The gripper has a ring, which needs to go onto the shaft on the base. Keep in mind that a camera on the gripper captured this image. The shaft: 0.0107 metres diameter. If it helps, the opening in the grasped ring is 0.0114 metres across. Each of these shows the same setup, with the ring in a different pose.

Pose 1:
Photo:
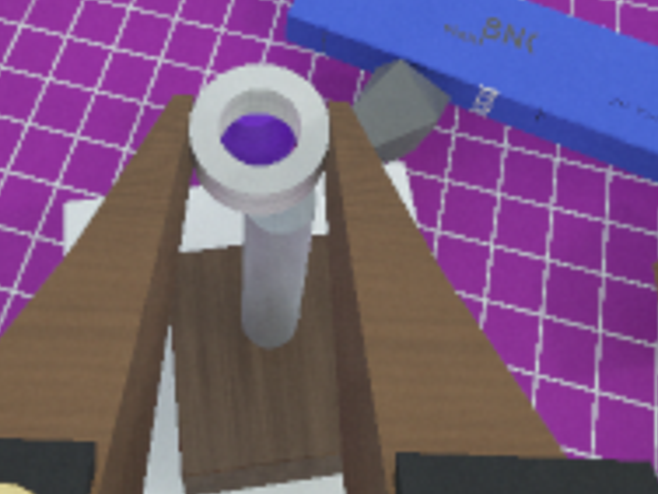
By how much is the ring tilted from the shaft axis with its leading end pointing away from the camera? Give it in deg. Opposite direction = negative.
0

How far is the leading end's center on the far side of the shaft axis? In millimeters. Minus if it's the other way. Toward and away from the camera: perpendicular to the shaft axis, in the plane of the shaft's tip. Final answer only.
2.7

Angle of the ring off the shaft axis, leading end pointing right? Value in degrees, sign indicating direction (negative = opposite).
0

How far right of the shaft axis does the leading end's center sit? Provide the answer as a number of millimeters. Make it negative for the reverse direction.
-3.5

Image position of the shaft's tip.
[280, 197]

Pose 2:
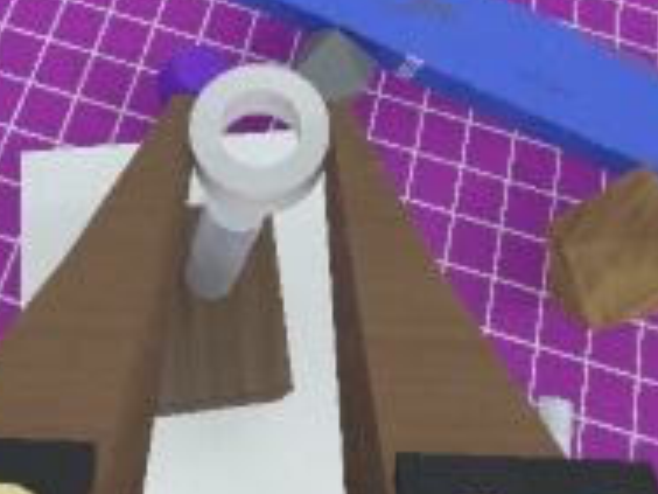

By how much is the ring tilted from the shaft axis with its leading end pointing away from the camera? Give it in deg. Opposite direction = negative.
-4

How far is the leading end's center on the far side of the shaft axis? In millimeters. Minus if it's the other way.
-1.6

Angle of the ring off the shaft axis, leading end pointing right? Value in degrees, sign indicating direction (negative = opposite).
8

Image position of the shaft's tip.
[238, 198]

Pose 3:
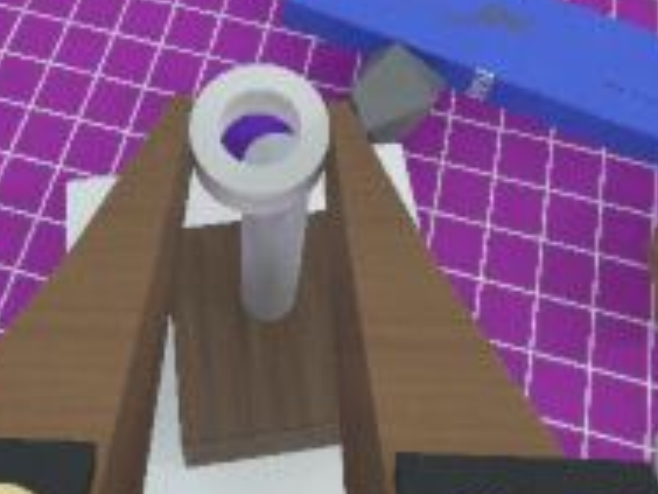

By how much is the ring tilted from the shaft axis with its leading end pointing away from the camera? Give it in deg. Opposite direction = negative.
0

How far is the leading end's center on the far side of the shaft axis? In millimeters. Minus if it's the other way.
-2.3

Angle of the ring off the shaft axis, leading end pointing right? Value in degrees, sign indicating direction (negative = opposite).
0

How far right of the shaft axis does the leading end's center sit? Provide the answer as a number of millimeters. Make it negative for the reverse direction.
-2.9

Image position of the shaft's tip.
[278, 166]

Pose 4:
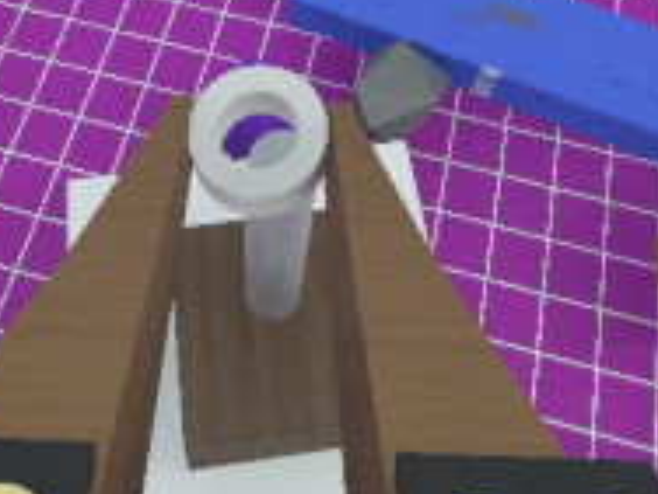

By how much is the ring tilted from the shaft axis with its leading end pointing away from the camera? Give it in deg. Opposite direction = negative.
2

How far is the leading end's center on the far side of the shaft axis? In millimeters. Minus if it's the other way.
-1.5

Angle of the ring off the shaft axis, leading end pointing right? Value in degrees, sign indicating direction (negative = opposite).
5

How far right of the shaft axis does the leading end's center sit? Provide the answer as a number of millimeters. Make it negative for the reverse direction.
-3.3

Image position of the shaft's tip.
[283, 163]

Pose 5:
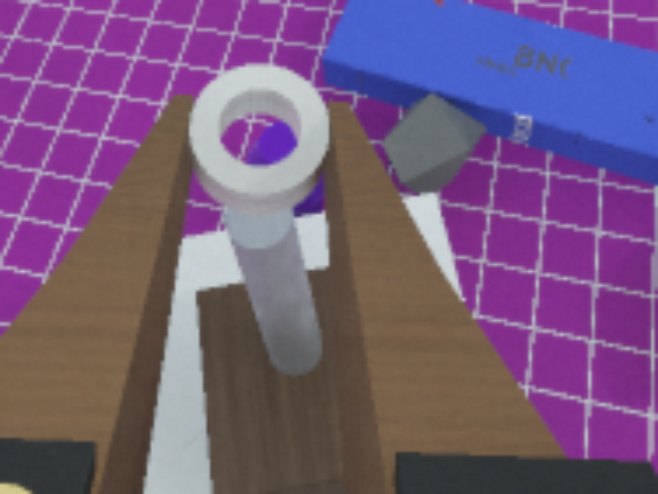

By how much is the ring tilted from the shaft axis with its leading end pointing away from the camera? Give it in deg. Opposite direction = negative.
6

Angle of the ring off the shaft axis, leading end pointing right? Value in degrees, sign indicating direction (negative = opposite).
-7

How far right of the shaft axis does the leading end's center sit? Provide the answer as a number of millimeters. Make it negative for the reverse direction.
2.5

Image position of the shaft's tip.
[258, 215]

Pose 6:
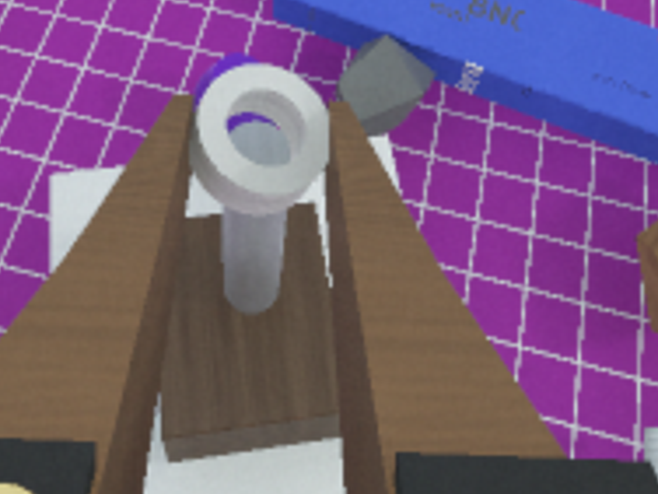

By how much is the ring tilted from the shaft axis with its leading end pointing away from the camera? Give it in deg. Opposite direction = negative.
-1

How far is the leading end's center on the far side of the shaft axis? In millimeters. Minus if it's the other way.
-2.5

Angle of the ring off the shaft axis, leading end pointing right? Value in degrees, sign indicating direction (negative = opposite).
-15

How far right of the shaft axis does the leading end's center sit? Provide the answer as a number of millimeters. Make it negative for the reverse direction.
-0.7

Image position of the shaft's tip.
[256, 154]
